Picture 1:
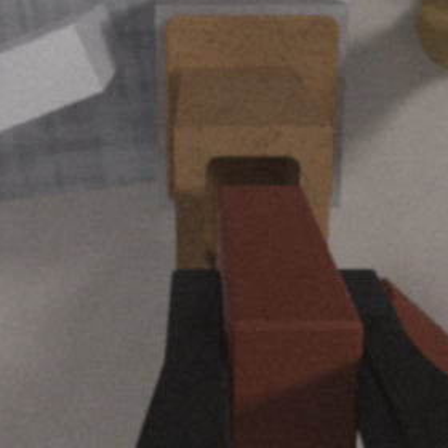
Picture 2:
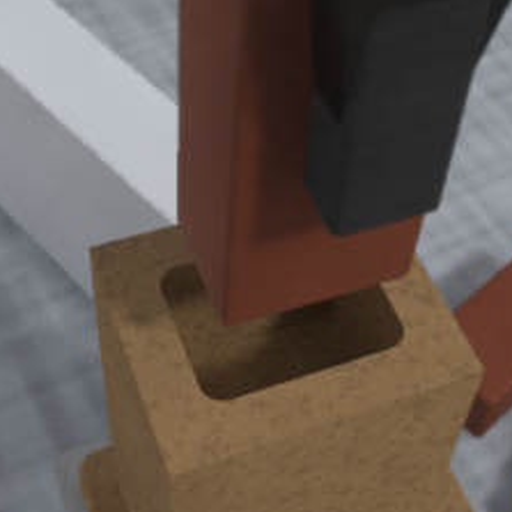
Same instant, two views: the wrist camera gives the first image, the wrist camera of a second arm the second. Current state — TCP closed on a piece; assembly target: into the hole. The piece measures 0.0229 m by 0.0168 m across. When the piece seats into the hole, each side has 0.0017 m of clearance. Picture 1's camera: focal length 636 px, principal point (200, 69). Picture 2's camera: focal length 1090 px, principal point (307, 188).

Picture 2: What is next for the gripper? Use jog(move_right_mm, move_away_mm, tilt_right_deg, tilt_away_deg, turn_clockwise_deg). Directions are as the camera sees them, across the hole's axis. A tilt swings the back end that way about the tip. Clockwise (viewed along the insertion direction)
jog(-0.5, 0.1, -1, 0, 0)
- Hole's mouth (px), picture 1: (252, 214)
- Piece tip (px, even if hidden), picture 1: (258, 238)
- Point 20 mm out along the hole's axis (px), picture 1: (260, 260)
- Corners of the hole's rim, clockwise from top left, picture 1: (205, 156), (300, 156), (297, 269), (205, 269)
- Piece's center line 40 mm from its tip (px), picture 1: (287, 372)
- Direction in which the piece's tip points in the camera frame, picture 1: [-0.01, -0.20, 0.98]
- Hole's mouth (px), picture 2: (281, 306)
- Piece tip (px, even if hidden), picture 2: (291, 247)
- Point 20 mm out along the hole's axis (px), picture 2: (292, 202)
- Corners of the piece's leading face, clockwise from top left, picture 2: (182, 221), (349, 179), (403, 274), (226, 325)
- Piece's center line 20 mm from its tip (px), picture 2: (308, 126)
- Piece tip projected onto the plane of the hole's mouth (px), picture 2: (285, 307)
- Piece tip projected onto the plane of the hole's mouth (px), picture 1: (253, 212)
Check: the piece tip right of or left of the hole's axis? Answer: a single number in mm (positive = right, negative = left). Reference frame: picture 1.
0.4
